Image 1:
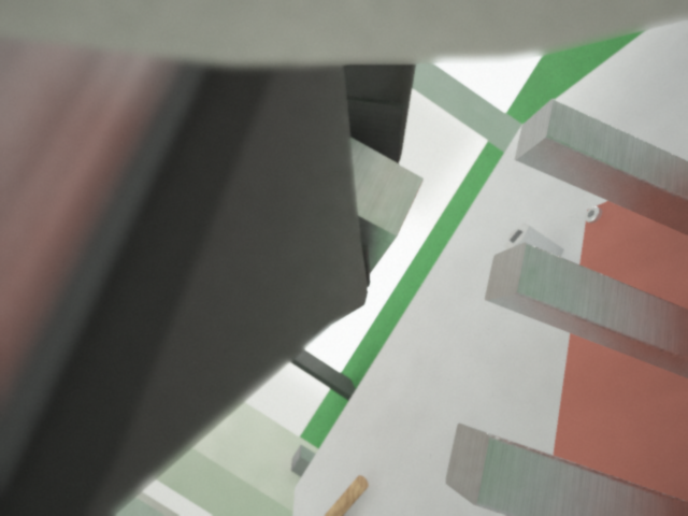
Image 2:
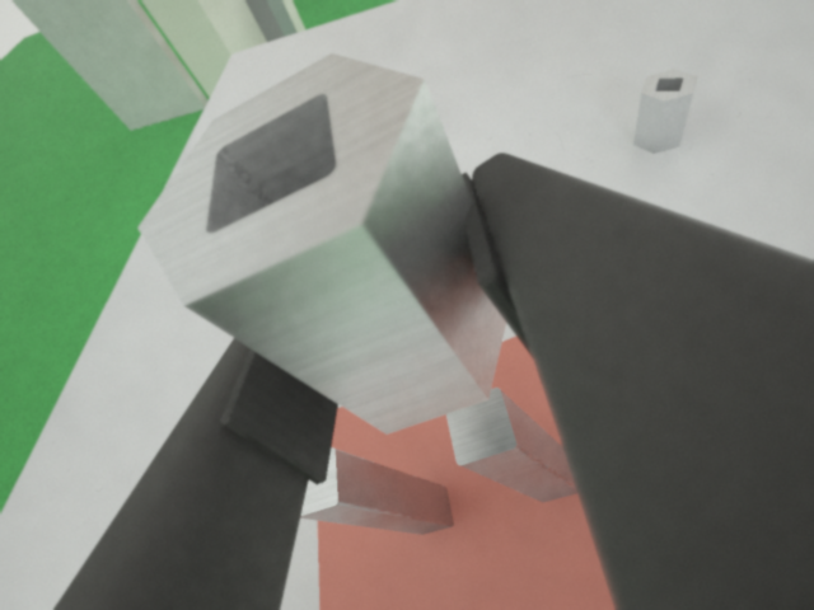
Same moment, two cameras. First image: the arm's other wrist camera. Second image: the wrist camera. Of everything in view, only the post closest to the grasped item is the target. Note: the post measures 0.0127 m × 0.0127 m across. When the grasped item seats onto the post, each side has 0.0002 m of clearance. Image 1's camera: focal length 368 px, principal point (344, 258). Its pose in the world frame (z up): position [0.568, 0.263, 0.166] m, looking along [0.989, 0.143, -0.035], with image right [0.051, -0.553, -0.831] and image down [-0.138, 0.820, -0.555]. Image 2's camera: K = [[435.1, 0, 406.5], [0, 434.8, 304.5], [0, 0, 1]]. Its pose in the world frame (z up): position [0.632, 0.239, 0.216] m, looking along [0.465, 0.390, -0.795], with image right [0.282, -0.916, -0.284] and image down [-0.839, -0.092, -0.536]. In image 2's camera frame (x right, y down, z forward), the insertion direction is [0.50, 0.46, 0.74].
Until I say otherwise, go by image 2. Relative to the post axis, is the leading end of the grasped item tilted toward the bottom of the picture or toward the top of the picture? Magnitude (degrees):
down, 1 deg

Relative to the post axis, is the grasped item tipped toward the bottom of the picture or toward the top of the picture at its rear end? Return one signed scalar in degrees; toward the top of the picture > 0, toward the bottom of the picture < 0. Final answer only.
1

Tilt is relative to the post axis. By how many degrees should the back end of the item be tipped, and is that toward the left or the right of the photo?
7°, toward the left.

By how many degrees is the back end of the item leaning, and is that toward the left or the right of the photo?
7°, toward the right.

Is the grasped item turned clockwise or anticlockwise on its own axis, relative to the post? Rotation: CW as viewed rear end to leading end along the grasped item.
anticlockwise

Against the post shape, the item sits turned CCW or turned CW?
CCW

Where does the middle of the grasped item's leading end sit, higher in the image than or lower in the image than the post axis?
higher

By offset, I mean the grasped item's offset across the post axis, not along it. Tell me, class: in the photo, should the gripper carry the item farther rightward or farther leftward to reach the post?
It should carry it farther leftward.

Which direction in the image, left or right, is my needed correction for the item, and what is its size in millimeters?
Left, 1.5 mm
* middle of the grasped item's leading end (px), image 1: (390, 228)
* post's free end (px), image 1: (504, 272)
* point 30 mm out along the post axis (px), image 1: (388, 226)
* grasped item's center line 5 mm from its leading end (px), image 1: (373, 218)
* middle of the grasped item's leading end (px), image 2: (418, 338)
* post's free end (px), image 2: (478, 425)
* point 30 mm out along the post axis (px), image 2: (403, 375)
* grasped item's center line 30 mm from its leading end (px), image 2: (315, 214)
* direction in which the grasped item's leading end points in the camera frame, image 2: [0.38, 0.50, 0.78]
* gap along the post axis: 28.0 mm
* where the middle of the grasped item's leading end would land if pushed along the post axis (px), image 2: (482, 392)
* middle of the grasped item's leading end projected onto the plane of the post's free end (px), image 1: (491, 267)

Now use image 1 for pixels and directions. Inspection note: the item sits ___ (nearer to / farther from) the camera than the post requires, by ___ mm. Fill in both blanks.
Farther from, 6.8 mm

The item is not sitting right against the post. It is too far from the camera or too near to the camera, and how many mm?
Too far from the camera, by 6.8 mm.
